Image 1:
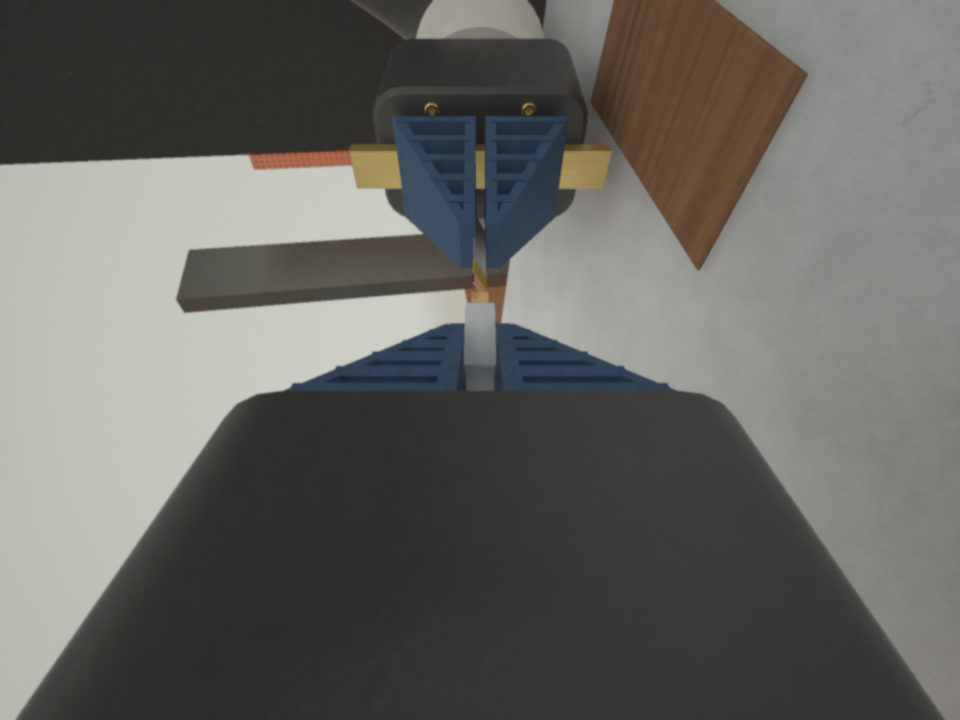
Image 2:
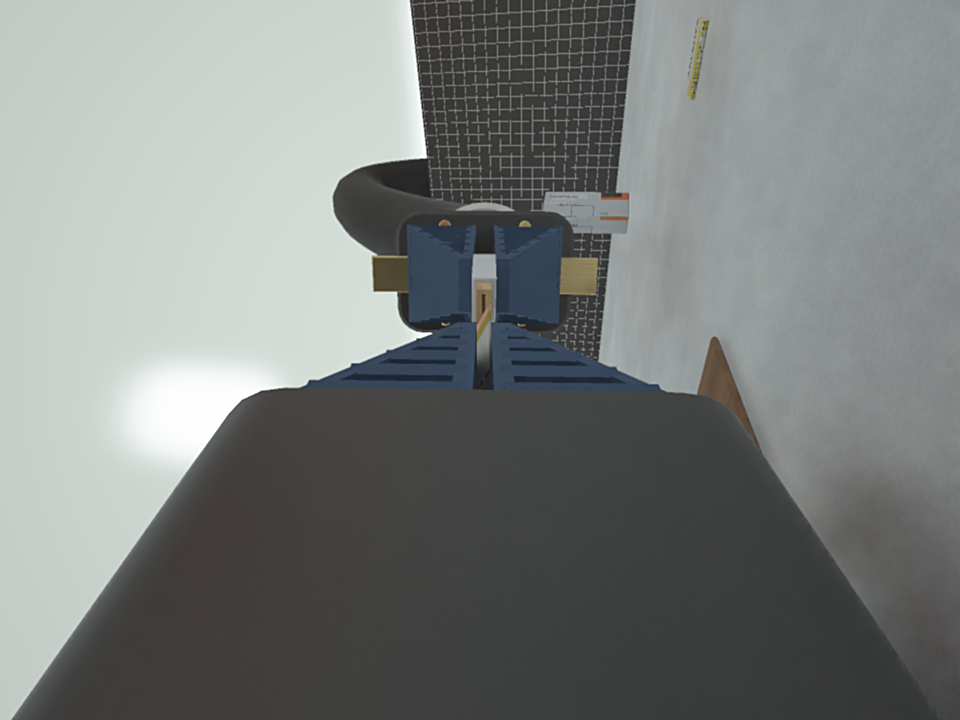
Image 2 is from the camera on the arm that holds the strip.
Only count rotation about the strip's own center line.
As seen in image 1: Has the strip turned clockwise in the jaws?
No
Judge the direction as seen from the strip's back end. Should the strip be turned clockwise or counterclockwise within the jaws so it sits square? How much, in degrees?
Counterclockwise, 25°
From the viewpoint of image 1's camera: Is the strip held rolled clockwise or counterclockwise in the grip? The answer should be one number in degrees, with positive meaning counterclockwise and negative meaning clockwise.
25
